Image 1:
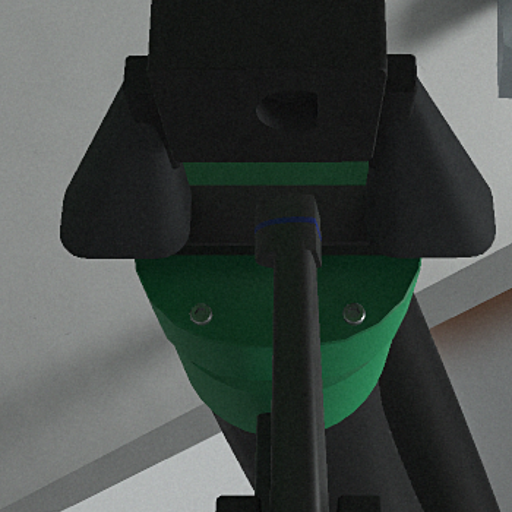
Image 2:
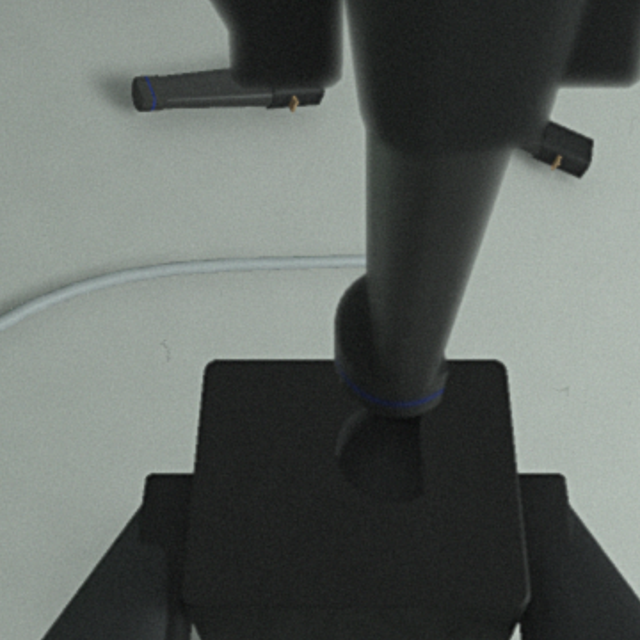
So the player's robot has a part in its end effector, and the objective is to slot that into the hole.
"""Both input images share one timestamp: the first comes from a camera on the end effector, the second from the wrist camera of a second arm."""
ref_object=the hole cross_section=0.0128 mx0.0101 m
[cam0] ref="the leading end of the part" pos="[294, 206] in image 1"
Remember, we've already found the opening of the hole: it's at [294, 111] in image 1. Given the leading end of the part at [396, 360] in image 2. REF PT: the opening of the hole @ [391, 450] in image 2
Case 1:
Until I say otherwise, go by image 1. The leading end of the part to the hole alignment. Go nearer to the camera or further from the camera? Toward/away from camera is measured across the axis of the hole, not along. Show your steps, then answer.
Image 1: tip at [294, 206], hole at [294, 111]
Image 2: tip at [396, 360], hole at [391, 450]
Let g be the gap along the axis, d the offset away from image 1's camera, and s the offset to the right in image 1
s ≈ 0.0 mm
In image 1 it looks 14.5 mm out along the axis: 0.86 g + 0.52 d = 14.5
In image 2 it looks 8.9 mm out along the axis: 0.42 g - 0.9 d + 0.07 s = 8.9
Solving: g = 17.8 mm, d = -1.6 mm
Answer: further
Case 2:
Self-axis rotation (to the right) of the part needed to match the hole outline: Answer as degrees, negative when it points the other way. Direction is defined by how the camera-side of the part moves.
6
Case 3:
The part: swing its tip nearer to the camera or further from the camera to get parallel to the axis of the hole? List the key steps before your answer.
If it were straight, the part would be seen about 65° from end-on
It's seen about 72° from end-on
Its back end leans 72 - 65 = 7° further from the camera, so its tip points nearer to the camera
Answer: further
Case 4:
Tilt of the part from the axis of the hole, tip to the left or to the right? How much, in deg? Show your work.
Tip at [294, 206]
30 mm back along its center line: [298, 397]
If it were straight, that would be at [295, 393]
The difference has a component of 3.6 px to the right
At about 6.72 px/mm, that's 3.6 / 6.72 = 0.5 mm
Its back end leans asin(0.5 / 30) = 1° that way, so its tip points to the left
Answer: left, 1 deg
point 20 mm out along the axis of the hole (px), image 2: [397, 363]
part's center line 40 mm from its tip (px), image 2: [427, 121]
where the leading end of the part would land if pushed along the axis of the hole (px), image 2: [391, 437]
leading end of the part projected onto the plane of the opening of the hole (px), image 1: [294, 106]
